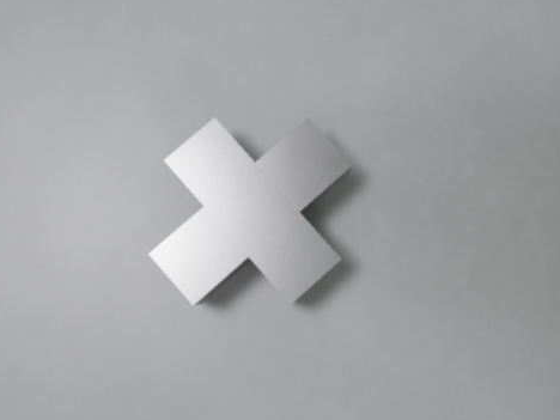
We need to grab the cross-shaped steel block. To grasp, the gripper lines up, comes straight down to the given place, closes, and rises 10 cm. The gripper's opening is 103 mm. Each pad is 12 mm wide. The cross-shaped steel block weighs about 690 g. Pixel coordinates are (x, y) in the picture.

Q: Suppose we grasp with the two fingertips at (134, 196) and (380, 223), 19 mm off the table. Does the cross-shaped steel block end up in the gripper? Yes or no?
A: Yes
